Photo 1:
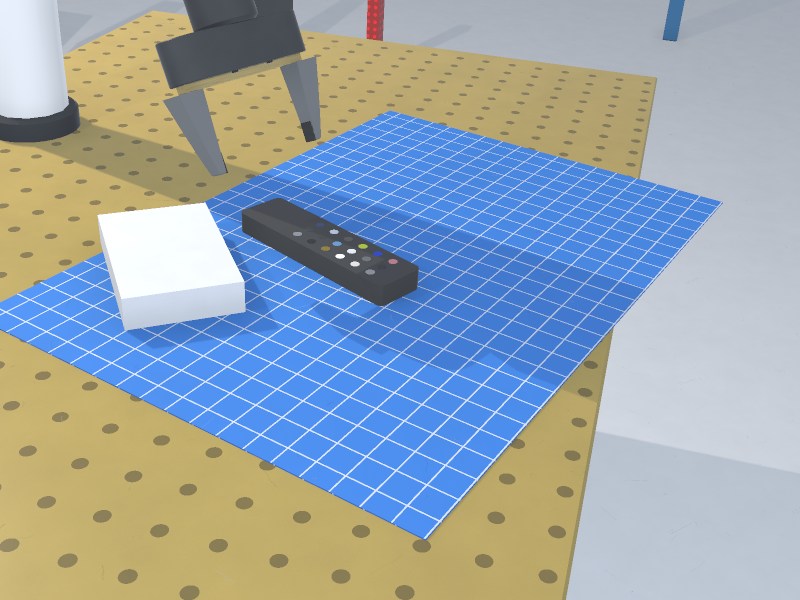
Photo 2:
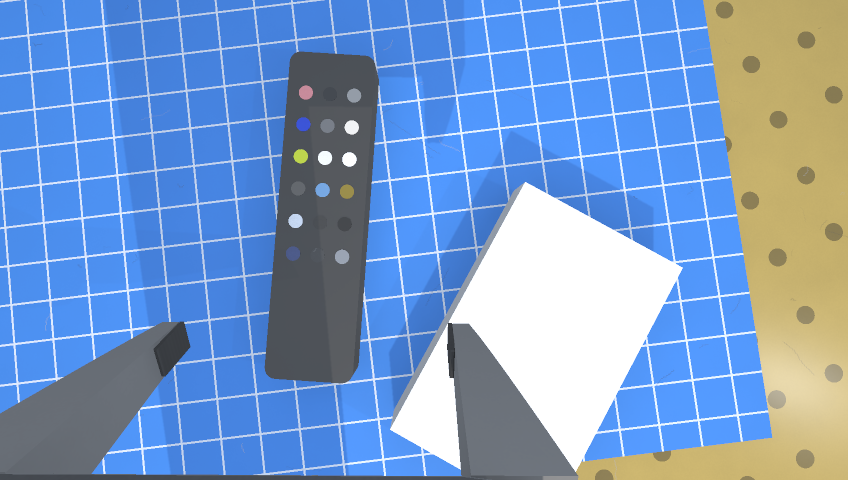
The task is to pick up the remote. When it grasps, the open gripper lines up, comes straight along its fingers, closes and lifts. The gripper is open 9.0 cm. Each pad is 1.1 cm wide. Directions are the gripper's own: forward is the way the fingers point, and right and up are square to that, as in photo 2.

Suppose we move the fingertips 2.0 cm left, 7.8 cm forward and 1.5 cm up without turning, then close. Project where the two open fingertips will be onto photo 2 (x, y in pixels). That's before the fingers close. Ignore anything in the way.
(223, 218) and (400, 219)

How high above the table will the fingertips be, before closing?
1.0 cm

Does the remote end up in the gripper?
Yes.

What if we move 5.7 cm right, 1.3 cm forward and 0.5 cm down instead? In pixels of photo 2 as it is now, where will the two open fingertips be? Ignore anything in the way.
(357, 325) and (595, 326)

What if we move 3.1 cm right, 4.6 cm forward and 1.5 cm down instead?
(315, 303) and (509, 304)

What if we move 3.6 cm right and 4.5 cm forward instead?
(320, 275) and (522, 276)

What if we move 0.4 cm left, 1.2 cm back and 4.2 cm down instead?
(183, 451) and (435, 453)

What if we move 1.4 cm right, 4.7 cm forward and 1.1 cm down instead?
(277, 294) and (472, 295)

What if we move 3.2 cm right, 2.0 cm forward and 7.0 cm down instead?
(313, 437) and (511, 438)

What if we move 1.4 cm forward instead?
(207, 312) and (445, 313)
